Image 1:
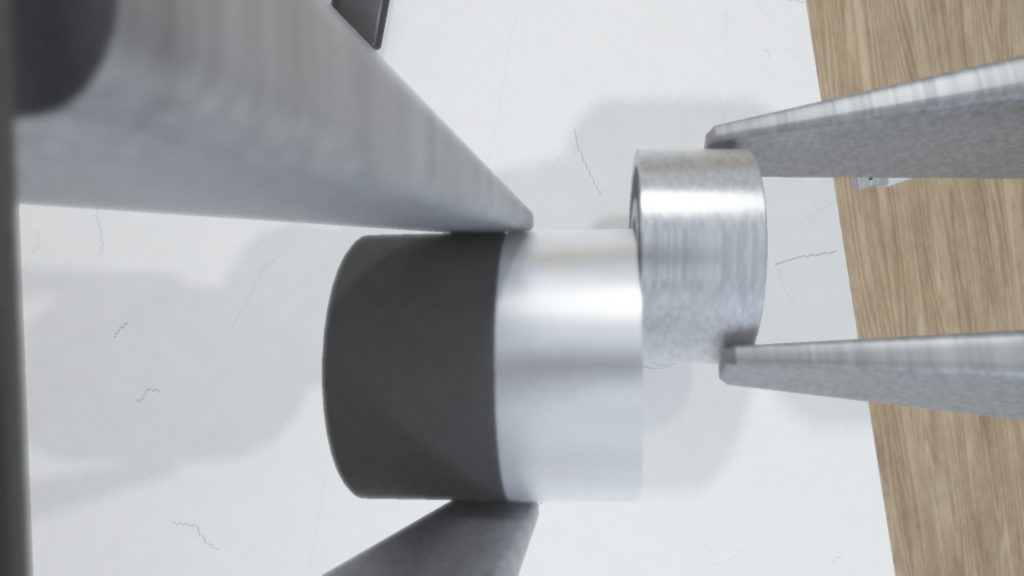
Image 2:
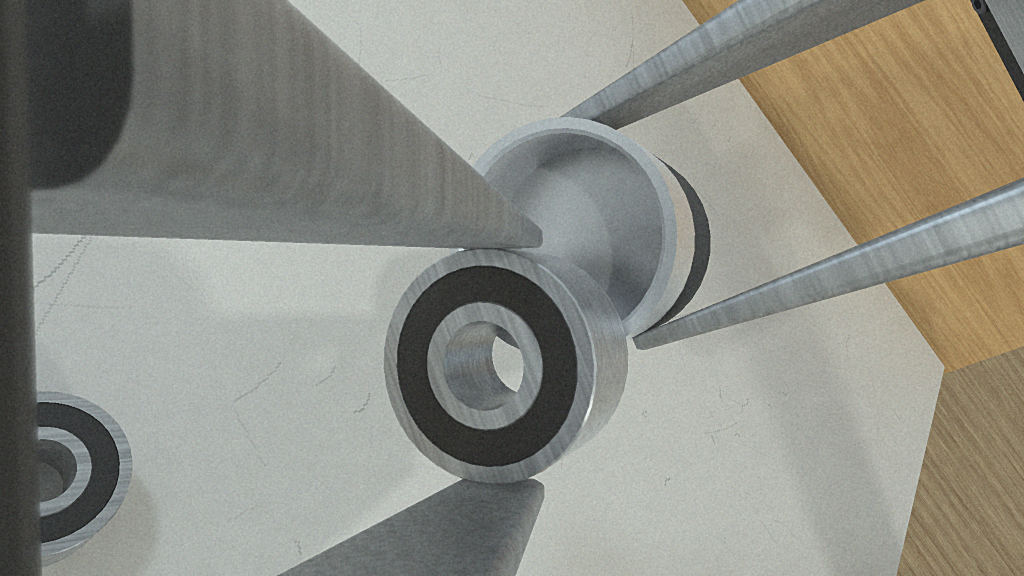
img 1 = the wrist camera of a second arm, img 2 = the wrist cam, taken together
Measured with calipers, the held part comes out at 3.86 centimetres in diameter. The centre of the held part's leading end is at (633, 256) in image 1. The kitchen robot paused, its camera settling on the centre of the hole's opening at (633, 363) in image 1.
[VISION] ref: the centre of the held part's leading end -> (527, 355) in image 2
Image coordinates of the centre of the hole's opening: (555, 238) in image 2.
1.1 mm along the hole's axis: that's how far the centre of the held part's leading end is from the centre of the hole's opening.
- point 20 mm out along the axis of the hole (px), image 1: (758, 362)
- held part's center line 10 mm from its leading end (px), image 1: (689, 256)
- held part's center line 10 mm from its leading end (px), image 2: (505, 360)
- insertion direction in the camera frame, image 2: [0.39, -0.03, 0.92]
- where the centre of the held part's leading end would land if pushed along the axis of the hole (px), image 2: (529, 354)
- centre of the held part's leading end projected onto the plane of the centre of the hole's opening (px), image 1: (627, 256)
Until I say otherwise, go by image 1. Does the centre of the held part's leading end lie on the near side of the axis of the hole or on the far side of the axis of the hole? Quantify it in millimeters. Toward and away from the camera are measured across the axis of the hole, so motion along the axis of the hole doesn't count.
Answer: 12.6 mm to the far side
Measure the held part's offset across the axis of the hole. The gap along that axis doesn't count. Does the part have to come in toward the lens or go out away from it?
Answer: in
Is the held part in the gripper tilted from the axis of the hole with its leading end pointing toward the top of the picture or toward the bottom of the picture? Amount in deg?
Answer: 2.0° up
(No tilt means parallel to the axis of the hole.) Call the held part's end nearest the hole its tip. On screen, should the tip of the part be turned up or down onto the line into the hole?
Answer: down
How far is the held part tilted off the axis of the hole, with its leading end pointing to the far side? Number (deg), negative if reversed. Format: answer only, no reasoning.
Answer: -0.5
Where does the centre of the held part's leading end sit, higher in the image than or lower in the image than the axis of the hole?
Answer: higher
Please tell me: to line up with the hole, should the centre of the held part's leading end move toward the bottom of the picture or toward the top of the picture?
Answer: down
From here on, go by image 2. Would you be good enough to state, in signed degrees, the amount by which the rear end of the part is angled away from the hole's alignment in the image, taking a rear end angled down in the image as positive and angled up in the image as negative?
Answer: -1.8°
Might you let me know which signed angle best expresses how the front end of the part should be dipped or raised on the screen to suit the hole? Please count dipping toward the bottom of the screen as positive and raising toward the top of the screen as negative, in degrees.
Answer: -1.8°
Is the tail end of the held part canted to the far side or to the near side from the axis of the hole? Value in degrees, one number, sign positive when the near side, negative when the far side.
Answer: -0.9
